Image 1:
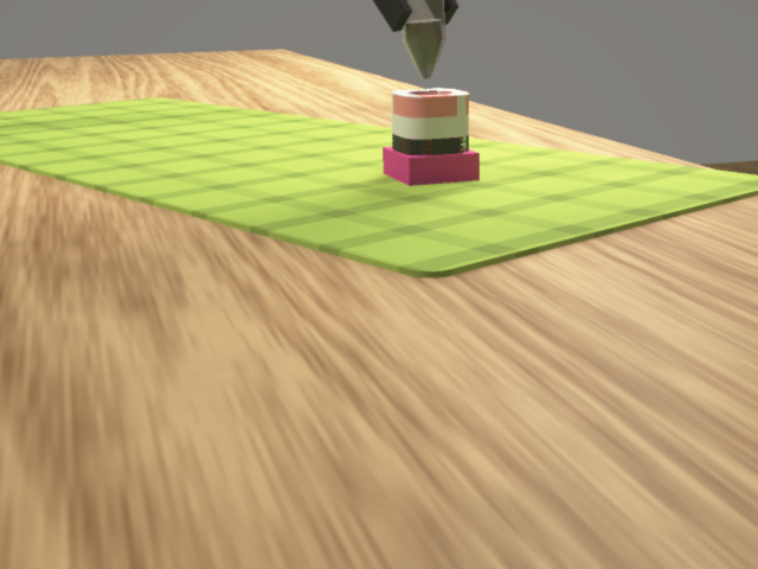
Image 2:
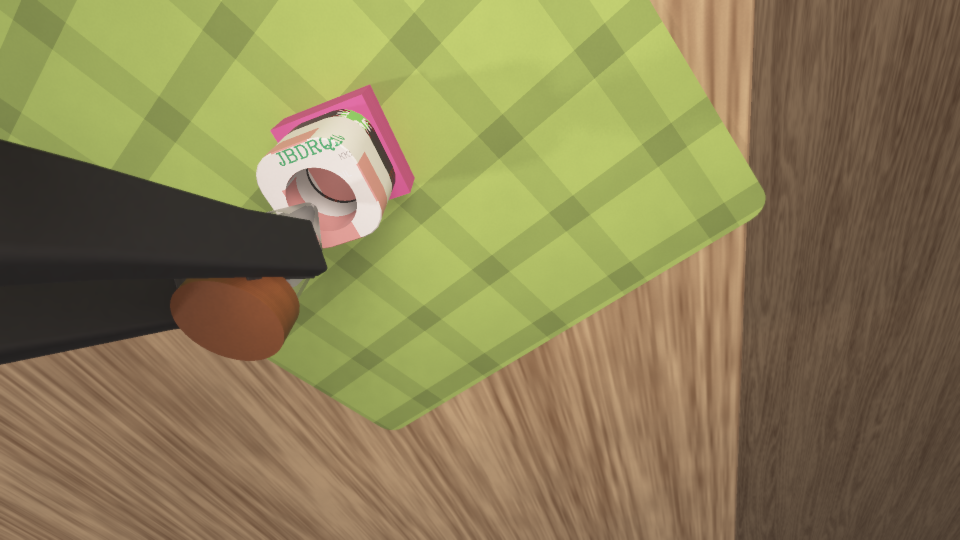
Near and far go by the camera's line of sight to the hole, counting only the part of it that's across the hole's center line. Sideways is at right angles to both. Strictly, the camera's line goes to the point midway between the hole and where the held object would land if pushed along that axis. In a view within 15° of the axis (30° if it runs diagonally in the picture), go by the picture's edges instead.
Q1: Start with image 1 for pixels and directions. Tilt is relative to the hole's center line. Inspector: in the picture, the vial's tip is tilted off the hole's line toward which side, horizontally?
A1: Right
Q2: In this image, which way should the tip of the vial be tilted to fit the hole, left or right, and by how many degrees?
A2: Left, 3 degrees
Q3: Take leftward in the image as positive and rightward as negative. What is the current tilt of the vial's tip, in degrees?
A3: -3°
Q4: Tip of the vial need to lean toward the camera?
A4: Yes
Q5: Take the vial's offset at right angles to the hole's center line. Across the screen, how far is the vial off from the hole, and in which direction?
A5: 1.8 mm to the left
